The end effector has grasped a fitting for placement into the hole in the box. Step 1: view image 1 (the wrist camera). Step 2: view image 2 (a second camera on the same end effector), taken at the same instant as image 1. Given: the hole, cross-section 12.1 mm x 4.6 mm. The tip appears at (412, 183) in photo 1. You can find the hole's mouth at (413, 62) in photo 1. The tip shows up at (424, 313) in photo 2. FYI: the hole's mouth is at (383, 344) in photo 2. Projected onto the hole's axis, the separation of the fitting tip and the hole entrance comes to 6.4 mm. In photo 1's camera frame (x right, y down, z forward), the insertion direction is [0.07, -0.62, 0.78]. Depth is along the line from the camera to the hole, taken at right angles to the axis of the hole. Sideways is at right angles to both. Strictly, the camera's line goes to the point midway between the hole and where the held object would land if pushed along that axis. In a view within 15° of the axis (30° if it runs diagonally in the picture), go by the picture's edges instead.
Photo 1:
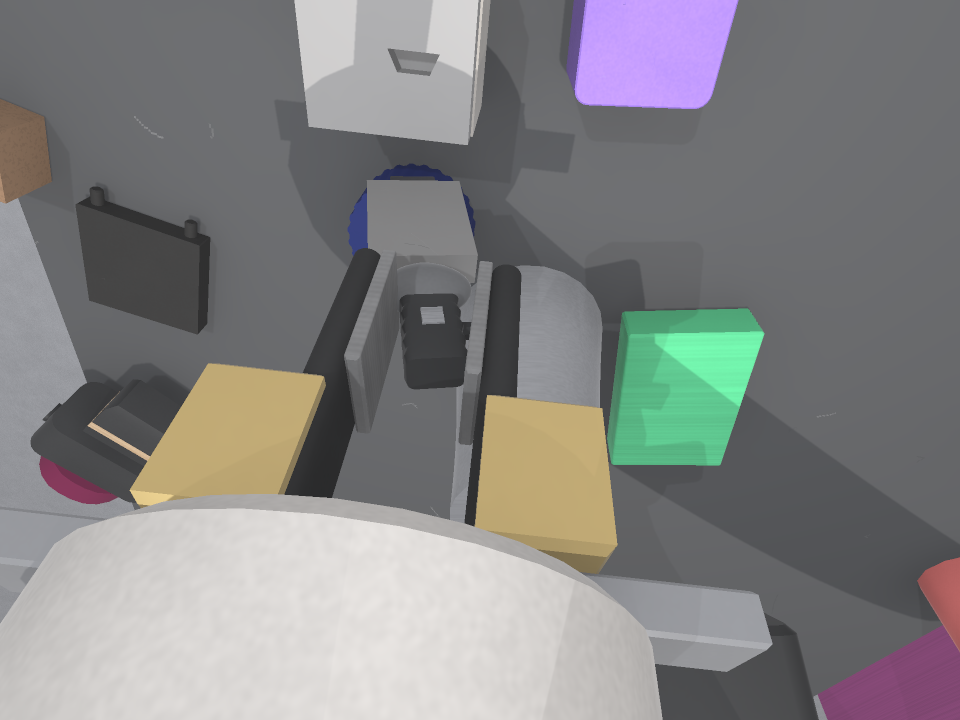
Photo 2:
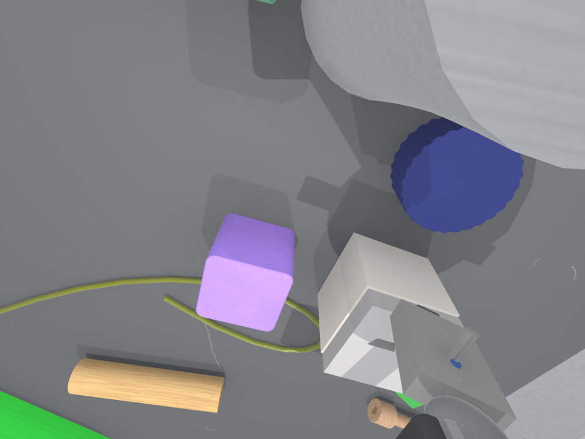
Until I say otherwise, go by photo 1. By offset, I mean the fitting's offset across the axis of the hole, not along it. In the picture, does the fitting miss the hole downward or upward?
It misses downward in the picture.

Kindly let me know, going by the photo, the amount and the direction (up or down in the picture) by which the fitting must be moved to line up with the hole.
Up, 25.7 mm

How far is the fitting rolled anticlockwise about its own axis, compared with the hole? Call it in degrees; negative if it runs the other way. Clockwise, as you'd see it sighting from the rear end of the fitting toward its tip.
0

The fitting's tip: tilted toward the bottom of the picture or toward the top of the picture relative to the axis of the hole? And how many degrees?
10 degrees up
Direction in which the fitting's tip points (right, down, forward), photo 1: [-0.15, -0.74, 0.65]
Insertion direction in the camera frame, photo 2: [0.03, -0.51, 0.86]
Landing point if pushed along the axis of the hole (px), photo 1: (416, 174)
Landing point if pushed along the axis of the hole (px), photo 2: (418, 299)
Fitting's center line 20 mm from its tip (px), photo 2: (440, 356)
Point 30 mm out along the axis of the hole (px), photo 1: (385, 89)

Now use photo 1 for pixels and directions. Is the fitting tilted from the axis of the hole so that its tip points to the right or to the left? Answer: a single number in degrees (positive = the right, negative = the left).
-13
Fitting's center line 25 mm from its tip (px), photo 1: (419, 241)
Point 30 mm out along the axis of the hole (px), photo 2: (405, 429)
